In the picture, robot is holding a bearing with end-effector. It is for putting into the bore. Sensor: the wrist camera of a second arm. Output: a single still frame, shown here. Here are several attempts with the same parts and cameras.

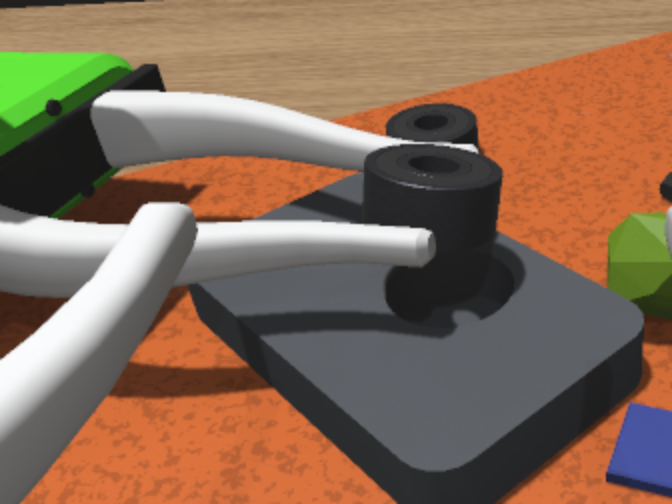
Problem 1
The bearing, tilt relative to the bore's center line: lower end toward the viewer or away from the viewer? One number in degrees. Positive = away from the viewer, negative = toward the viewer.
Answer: -9.1
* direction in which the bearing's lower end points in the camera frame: [-0.11, 0.91, 0.40]
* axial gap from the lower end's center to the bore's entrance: 19 mm

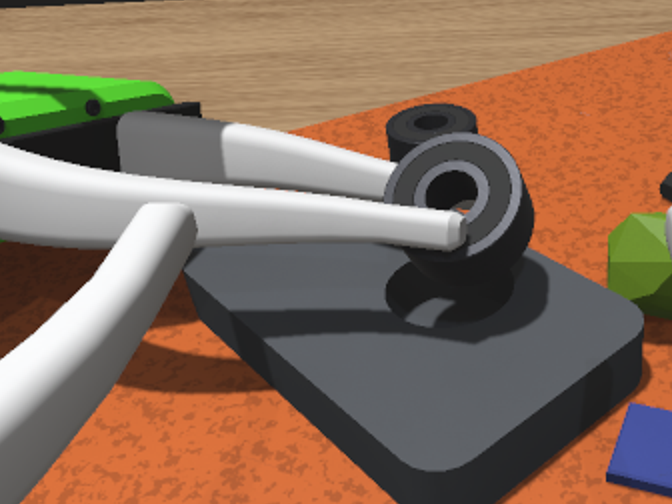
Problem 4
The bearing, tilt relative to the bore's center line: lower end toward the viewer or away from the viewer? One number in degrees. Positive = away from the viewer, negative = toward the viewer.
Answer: 30.8
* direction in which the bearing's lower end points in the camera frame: [0.21, 0.40, 0.89]
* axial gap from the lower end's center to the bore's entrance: 19 mm
